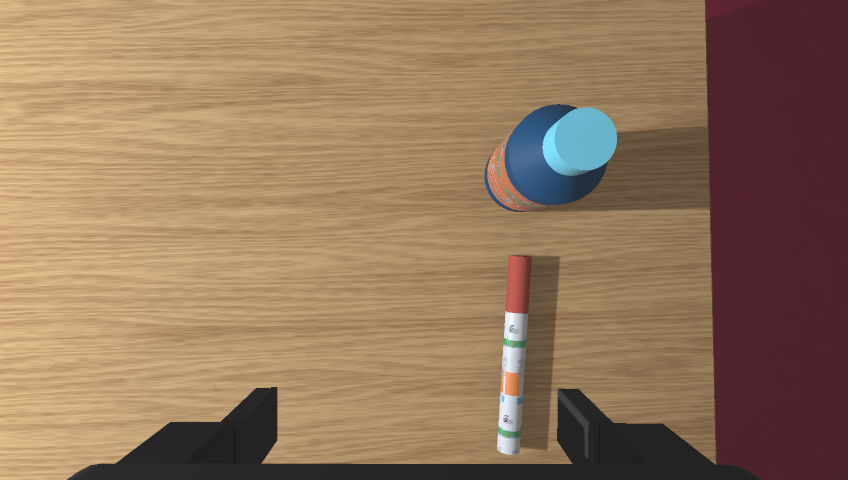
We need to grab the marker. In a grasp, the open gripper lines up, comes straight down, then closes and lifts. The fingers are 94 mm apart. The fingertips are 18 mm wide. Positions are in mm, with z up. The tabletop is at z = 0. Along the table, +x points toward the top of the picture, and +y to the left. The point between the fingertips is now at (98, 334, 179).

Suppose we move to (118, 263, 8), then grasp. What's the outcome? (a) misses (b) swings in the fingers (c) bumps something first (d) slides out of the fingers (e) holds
e

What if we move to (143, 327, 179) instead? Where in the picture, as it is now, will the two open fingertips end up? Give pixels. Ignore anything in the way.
(299, 278) and (579, 280)

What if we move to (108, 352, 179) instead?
(224, 385) and (504, 386)

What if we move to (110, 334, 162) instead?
(291, 363) and (542, 364)

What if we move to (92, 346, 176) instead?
(248, 425) and (521, 426)

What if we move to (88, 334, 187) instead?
(270, 455) and (564, 456)

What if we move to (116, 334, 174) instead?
(282, 356) and (552, 357)

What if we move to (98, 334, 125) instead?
(315, 366) and (520, 367)

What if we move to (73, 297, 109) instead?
(398, 405) and (587, 406)
